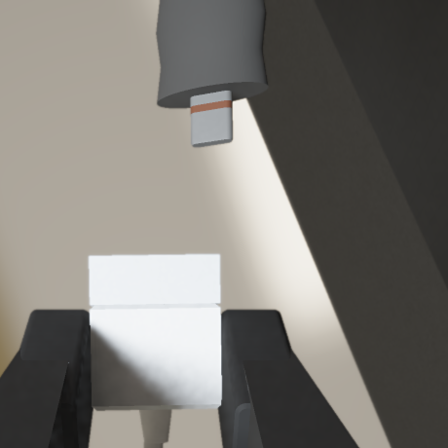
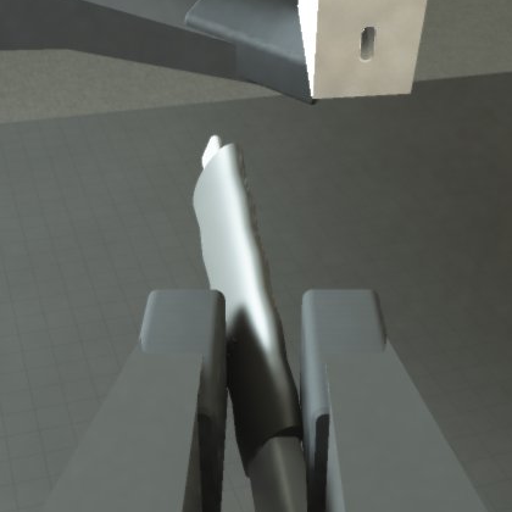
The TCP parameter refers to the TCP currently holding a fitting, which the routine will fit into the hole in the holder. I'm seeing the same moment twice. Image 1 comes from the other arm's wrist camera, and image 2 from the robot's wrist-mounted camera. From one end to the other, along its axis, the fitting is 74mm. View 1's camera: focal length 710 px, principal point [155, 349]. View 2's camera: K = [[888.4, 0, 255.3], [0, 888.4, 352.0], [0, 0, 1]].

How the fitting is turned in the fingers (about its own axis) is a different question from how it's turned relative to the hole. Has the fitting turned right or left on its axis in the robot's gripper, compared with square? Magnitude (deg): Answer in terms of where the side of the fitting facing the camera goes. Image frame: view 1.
left, 21.6°
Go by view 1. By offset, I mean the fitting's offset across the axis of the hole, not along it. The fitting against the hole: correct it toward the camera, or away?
away
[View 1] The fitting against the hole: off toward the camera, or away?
toward the camera
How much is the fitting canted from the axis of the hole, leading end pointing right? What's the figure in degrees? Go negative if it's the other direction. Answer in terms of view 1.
-0.1
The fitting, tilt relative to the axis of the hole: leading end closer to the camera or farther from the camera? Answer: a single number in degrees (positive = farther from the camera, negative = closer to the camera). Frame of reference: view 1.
-5.9
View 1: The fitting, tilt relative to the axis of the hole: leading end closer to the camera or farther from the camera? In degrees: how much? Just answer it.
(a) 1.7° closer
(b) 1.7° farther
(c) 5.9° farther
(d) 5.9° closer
d
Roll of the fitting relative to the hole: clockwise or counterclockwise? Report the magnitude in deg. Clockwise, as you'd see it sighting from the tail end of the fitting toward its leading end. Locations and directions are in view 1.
clockwise, 21.7°
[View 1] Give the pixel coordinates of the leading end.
[212, 143]
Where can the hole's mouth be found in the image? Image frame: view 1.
[153, 261]
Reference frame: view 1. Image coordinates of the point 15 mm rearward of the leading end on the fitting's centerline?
[210, 34]
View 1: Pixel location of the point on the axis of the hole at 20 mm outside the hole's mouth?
[151, 140]
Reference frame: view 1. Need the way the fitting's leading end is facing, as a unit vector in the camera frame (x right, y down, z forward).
[0.01, 1.00, -0.10]
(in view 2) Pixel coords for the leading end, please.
[211, 148]
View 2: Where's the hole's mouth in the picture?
[367, 44]
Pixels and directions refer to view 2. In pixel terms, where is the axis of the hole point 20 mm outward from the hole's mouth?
[387, 139]
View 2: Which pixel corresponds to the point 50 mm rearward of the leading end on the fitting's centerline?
[271, 444]
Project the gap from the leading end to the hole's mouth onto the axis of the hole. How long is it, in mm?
12 mm
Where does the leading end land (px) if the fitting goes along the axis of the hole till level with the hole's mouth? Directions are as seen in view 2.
[207, 91]
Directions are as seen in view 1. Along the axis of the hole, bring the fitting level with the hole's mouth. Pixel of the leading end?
[213, 238]
